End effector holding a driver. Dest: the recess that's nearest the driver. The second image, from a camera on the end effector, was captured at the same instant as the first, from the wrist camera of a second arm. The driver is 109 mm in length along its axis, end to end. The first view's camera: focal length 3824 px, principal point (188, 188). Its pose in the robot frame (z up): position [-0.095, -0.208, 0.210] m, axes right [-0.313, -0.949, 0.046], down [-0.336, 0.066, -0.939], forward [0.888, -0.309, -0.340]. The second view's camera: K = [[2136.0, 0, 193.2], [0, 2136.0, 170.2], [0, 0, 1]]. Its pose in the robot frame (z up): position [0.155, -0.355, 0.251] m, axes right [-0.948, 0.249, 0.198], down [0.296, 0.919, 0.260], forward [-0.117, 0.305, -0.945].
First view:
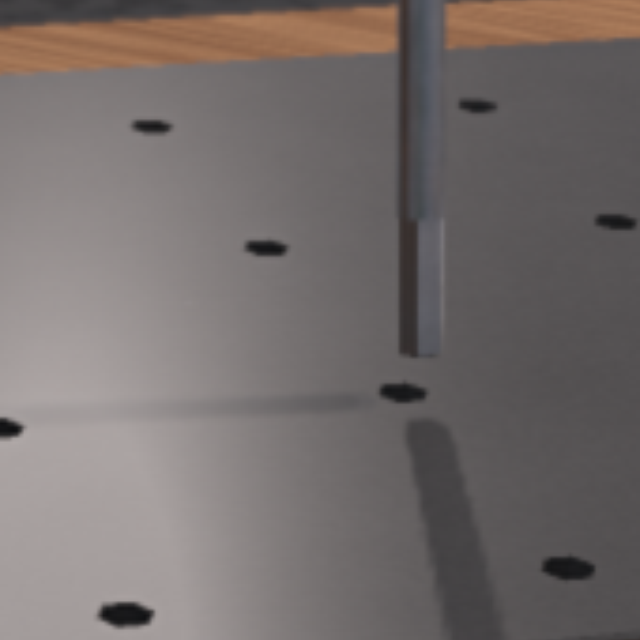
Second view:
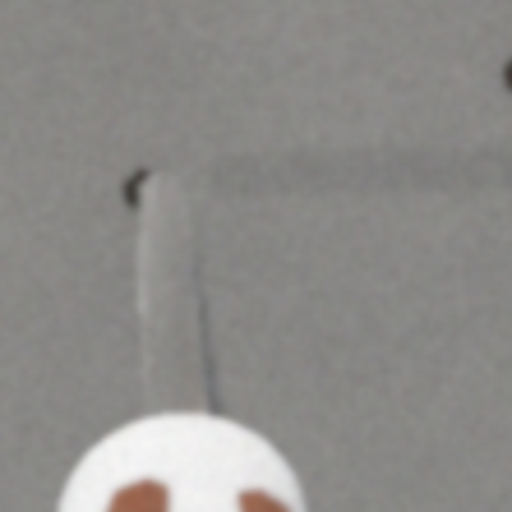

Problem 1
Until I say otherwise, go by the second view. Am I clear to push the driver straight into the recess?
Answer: No. Swing the driver's back end 10 degrees to the right and 2 degrees toward the top of the picture, pivoting on its tip. Move the driver 1 mm to the left and 1 mm toward the bottom of the picture. Then guide it straight in.
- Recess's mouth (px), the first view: (402, 392)
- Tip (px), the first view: (420, 353)
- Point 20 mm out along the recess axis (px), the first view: (420, 130)
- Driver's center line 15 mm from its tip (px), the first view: (421, 146)
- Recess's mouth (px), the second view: (146, 193)
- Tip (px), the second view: (162, 191)
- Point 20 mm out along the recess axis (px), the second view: (202, 277)
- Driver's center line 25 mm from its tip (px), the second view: (170, 322)
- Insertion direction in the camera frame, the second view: [-0.20, -0.26, 0.95]
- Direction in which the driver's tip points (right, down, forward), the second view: [-0.03, -0.31, 0.95]
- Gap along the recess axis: 3 mm
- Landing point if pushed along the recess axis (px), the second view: (154, 179)
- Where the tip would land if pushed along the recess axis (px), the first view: (417, 396)
